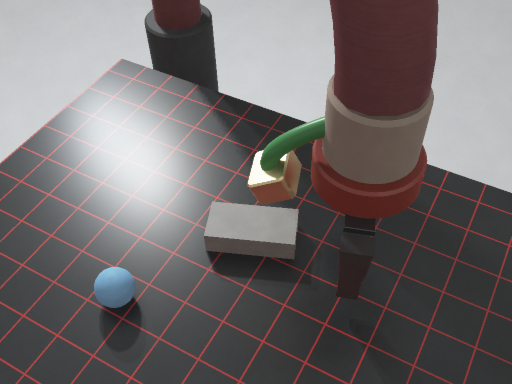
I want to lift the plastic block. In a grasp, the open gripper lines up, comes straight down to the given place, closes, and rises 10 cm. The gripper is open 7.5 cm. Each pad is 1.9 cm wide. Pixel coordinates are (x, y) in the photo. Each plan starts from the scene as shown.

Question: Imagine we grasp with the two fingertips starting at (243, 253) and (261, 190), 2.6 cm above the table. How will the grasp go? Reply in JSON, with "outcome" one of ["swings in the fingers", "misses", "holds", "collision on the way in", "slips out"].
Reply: {"outcome": "misses"}

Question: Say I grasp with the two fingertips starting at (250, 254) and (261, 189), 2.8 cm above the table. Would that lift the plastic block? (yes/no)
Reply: no

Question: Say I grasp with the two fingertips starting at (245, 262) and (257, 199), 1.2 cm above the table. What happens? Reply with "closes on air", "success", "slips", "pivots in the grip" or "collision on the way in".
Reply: success

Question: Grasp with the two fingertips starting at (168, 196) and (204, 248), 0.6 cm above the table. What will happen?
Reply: A finger hits the plastic block on the way in.

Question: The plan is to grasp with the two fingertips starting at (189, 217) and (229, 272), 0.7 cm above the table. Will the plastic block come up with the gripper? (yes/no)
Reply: no

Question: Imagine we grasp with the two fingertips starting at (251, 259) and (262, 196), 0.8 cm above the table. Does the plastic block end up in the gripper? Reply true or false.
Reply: true

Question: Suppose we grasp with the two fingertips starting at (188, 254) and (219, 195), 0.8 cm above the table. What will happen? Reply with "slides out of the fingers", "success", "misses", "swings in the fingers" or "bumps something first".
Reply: slides out of the fingers

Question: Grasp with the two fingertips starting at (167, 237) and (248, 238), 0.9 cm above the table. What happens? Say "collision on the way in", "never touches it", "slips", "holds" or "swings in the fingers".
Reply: collision on the way in

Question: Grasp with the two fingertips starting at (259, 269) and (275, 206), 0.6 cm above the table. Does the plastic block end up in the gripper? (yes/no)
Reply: yes

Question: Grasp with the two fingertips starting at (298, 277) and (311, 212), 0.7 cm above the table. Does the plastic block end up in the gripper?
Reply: No
